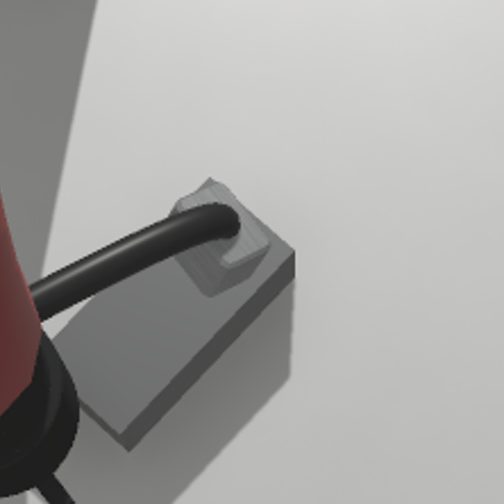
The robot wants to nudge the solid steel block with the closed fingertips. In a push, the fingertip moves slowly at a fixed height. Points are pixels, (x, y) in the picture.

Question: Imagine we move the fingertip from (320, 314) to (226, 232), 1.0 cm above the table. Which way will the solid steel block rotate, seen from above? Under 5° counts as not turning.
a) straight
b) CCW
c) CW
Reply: b
